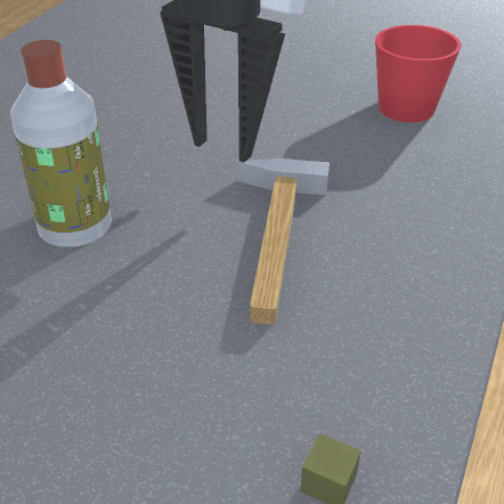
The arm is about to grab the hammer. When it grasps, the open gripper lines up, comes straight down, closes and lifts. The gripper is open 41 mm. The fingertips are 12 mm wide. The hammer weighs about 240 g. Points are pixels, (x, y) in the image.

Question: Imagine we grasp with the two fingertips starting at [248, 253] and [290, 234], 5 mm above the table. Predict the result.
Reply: A finger hits the hammer on the way in.
